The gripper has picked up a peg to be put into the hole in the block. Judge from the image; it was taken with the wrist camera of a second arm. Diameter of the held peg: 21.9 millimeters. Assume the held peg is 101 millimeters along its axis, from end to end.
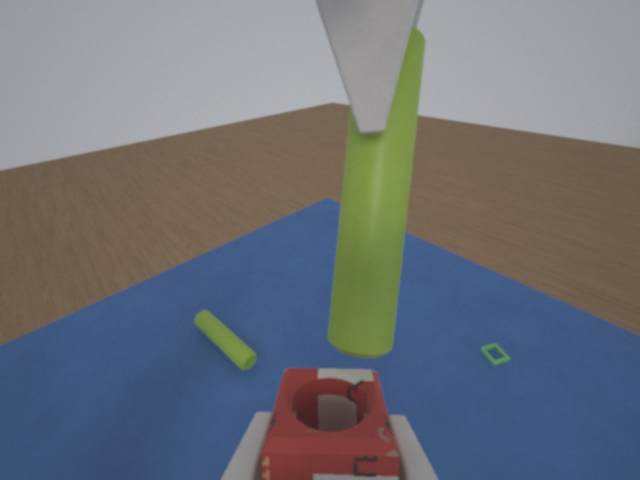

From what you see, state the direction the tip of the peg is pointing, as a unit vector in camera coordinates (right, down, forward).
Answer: [-0.10, 0.99, 0.04]

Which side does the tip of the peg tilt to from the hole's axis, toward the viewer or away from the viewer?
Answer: toward

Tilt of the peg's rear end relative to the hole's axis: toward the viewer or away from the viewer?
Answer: away

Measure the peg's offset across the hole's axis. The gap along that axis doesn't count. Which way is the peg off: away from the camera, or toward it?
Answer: away

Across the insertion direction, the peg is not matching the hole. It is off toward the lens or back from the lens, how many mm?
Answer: Back from the lens, 11.0 mm.

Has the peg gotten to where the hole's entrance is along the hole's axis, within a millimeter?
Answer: no

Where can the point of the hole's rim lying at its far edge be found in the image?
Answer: [331, 373]

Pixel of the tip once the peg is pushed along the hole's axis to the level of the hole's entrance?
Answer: [358, 376]

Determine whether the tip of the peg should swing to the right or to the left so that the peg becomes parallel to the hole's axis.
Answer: right

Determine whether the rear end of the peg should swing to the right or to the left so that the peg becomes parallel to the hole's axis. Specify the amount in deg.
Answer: 5 deg left

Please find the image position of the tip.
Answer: [359, 346]
